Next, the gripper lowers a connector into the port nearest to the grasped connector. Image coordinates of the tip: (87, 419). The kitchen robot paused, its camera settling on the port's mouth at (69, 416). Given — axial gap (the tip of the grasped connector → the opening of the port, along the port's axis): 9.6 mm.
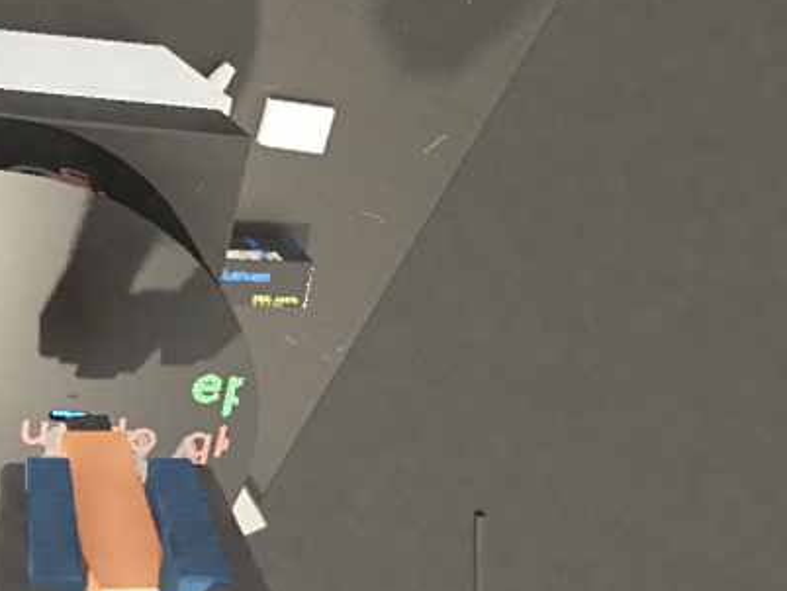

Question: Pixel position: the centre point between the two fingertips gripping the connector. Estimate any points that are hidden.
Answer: (106, 490)

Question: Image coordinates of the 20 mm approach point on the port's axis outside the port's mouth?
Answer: (78, 486)

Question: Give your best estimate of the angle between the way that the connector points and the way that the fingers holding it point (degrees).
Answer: 2°

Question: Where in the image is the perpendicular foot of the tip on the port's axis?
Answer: (73, 447)

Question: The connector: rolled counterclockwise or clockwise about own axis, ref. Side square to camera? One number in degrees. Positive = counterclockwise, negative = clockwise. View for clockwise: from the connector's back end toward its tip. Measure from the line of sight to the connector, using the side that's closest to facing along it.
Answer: -14

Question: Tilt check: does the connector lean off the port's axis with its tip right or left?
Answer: Left

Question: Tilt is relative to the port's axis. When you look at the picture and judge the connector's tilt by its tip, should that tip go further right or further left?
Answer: The tip should go further right.

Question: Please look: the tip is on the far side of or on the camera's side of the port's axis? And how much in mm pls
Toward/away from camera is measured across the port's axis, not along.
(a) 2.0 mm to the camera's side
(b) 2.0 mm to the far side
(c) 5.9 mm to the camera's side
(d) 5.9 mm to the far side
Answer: c

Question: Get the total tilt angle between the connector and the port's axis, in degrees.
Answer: 2°
